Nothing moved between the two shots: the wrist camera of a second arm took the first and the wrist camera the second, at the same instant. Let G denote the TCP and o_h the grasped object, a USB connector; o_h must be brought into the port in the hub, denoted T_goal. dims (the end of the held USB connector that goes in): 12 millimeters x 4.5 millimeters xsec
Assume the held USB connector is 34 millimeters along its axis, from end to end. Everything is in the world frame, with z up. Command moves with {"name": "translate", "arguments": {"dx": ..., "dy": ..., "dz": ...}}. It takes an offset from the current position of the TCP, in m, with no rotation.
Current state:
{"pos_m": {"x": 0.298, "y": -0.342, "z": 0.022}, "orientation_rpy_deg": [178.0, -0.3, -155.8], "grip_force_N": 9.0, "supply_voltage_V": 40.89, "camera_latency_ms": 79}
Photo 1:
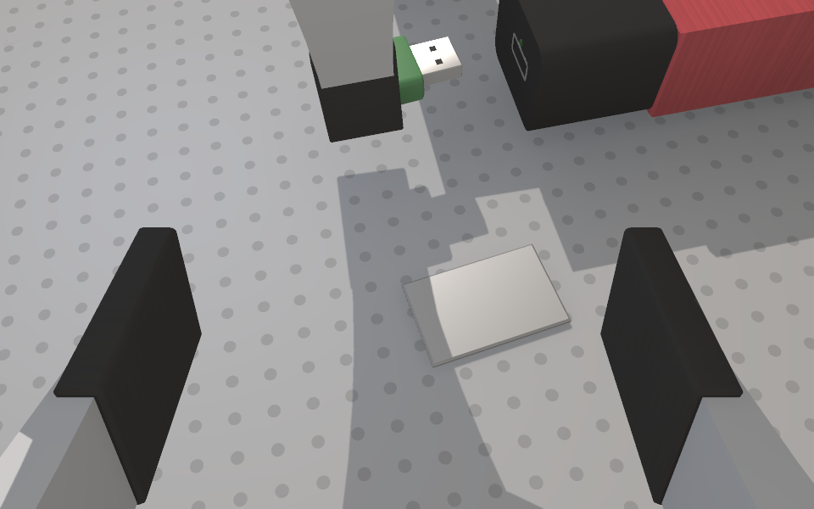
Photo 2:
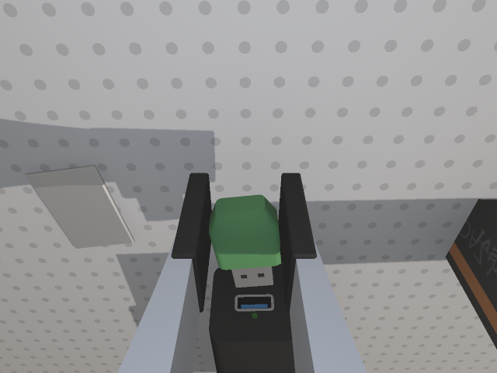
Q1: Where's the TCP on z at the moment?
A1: 0.022
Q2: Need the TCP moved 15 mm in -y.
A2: {"name": "translate", "arguments": {"dx": 0.000, "dy": -0.015, "dz": 0.000}}
